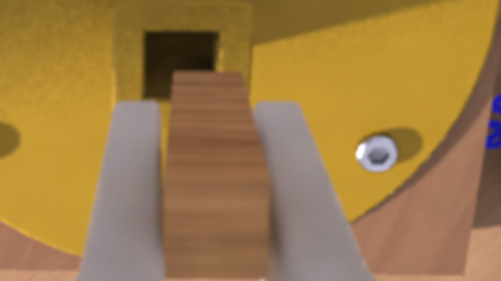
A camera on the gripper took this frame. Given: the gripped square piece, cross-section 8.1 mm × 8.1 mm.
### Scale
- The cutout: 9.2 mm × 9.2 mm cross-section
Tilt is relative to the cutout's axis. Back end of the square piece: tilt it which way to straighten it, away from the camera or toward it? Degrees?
Away from the camera, 16°

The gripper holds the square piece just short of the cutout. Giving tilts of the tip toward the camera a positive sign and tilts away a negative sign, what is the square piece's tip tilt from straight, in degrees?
-16°

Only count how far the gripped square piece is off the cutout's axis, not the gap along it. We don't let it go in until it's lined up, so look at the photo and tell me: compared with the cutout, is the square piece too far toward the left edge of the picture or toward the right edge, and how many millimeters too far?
Toward the right edge, 2.7 mm

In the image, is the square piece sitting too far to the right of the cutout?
Yes

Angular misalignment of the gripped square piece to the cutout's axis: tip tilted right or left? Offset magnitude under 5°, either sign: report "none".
none

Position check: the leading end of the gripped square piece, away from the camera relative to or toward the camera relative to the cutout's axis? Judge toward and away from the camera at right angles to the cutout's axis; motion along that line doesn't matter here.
Away

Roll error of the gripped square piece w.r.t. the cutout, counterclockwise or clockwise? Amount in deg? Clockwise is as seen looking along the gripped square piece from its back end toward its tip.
Counterclockwise, 1°

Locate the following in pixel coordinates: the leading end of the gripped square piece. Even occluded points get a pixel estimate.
(207, 105)

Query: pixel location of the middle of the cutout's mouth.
(181, 66)

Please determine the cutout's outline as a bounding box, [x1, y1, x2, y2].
[143, 31, 221, 101]

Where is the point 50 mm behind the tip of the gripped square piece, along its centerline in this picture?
(215, 218)

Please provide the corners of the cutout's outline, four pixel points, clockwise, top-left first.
(144, 31), (221, 32), (218, 101), (143, 100)

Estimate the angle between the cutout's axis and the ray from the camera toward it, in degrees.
24°

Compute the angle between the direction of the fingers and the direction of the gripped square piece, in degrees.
16°

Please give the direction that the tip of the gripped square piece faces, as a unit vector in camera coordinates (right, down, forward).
[0.04, -0.19, 0.98]

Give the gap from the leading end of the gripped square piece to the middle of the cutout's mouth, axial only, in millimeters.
5.3 mm

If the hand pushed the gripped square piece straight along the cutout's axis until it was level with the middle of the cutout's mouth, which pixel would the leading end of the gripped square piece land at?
(205, 86)
